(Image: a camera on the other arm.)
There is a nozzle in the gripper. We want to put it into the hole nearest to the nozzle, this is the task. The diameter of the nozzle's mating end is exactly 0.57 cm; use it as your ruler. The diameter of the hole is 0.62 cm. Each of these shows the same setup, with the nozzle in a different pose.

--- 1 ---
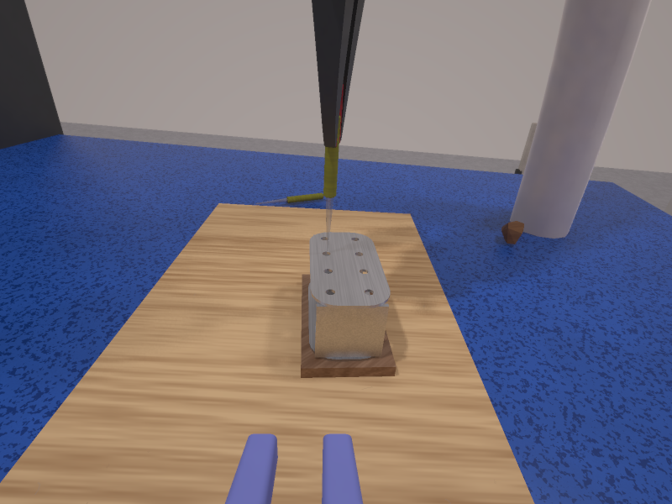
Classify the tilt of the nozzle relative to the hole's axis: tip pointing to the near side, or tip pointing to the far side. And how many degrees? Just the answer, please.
Far side, 2°
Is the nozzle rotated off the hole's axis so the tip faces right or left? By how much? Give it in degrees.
0°
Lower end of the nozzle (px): [327, 250]
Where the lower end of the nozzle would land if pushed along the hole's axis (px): [327, 252]

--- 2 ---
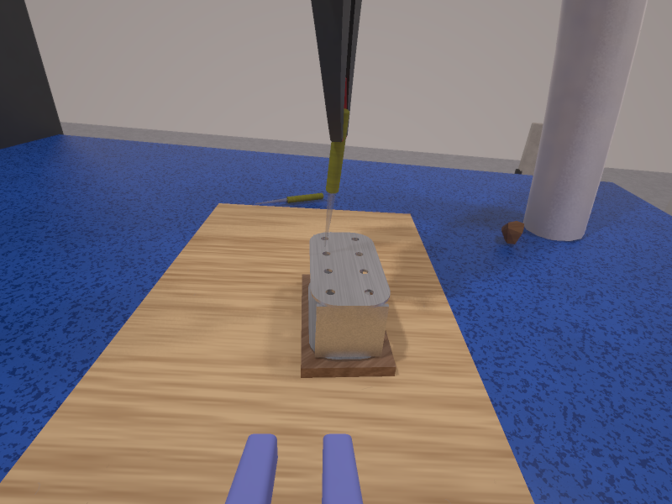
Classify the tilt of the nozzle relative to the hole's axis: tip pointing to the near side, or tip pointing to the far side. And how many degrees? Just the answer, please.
Far side, 3°
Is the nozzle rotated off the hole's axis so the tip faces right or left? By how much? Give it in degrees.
Left, 4°
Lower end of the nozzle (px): [325, 246]
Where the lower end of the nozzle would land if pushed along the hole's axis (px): [324, 253]

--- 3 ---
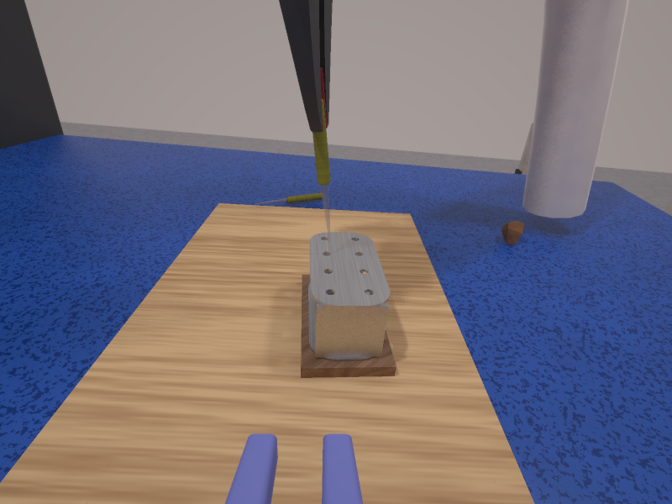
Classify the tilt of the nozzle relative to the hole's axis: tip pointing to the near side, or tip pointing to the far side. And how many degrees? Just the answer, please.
Near side, 2°
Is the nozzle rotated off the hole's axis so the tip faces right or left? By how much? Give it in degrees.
Right, 8°
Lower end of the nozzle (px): [329, 241]
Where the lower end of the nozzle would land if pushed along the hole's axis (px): [329, 254]

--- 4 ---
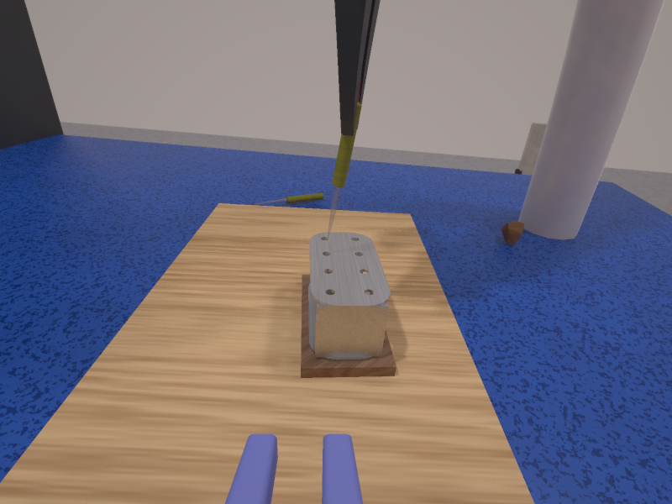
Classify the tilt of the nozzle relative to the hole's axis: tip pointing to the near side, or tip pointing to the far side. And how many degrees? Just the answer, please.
Far side, 3°
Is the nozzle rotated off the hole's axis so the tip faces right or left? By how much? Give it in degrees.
Left, 7°
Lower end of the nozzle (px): [327, 240]
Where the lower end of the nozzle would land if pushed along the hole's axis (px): [326, 253]

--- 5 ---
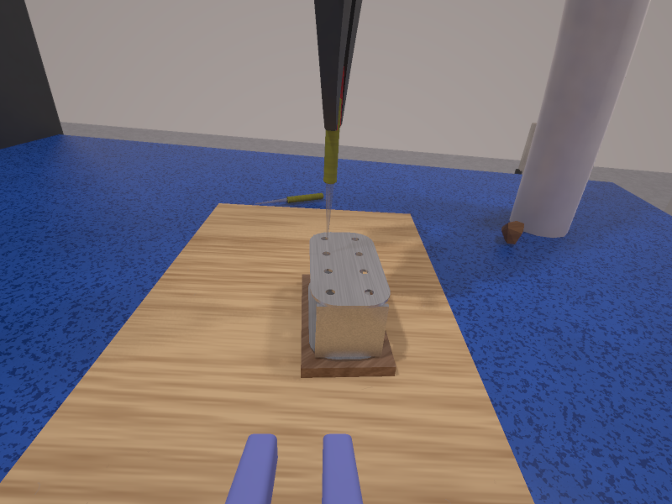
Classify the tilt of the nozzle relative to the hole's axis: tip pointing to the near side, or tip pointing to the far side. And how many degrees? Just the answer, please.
0°
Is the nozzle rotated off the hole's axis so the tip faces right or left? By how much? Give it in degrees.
0°
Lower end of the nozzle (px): [327, 240]
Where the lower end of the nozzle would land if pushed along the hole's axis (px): [326, 253]

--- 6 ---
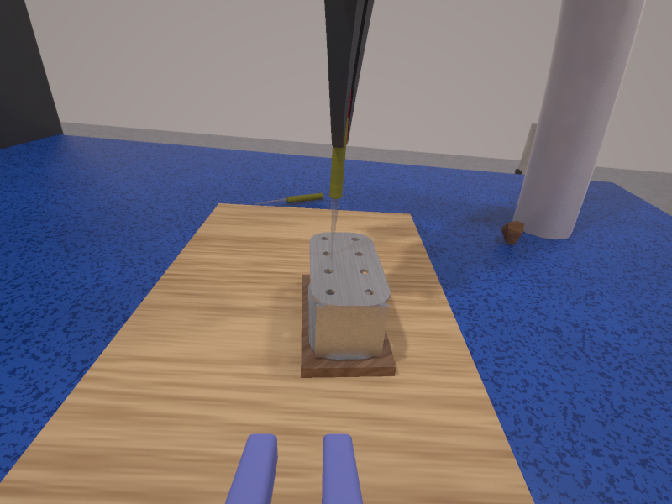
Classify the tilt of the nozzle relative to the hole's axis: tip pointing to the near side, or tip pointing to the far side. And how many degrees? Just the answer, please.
Near side, 4°
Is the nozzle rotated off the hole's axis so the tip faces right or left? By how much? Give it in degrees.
Left, 1°
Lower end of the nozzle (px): [331, 254]
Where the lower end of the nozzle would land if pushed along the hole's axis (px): [331, 254]

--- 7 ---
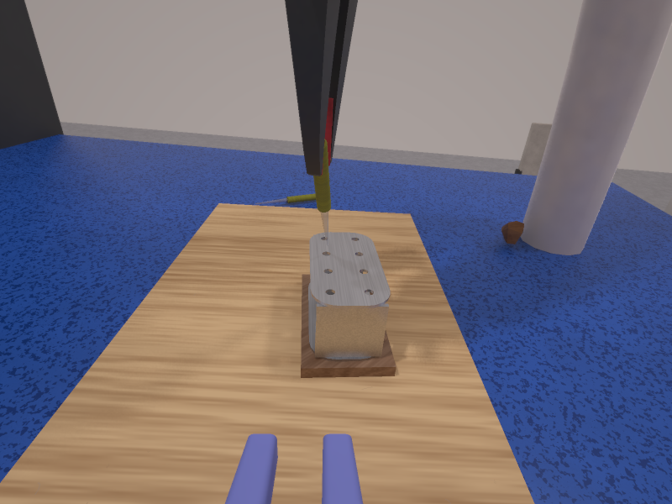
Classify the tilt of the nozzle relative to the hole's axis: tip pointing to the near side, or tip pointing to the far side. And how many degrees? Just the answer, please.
Far side, 30°
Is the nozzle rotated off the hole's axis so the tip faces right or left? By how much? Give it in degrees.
Right, 4°
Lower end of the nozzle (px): [327, 245]
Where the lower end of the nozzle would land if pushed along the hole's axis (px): [326, 255]

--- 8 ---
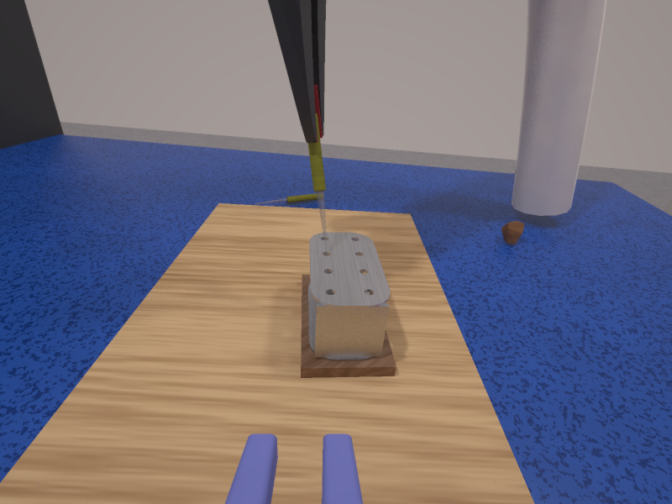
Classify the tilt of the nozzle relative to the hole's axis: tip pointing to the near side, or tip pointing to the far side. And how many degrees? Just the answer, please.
Near side, 17°
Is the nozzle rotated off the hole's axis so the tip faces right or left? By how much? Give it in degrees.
Right, 9°
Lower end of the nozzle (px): [326, 250]
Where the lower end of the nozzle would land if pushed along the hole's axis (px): [326, 253]
